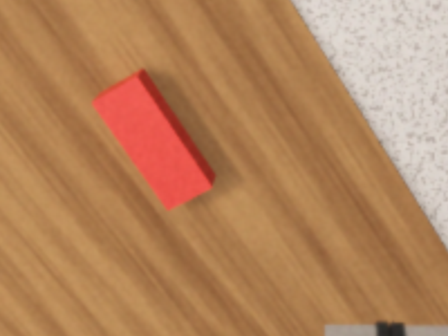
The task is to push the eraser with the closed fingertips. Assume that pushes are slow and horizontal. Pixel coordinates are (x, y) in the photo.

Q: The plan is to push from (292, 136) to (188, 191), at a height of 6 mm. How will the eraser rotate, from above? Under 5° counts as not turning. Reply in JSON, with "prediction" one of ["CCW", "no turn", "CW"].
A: {"prediction": "CW"}
